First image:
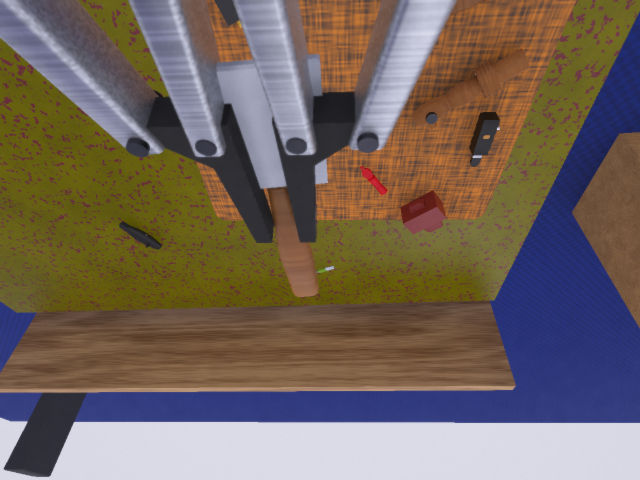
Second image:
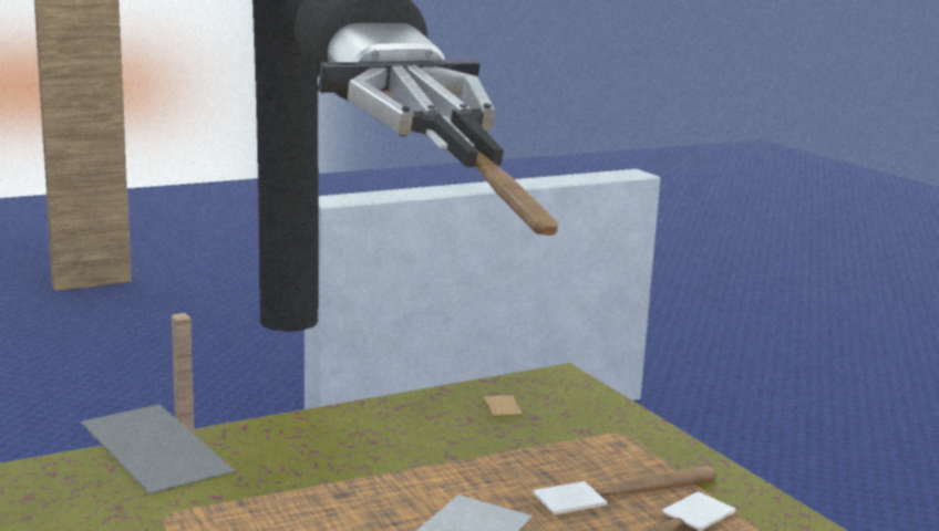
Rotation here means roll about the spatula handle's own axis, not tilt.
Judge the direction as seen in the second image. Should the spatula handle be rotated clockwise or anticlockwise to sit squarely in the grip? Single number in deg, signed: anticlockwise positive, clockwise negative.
5
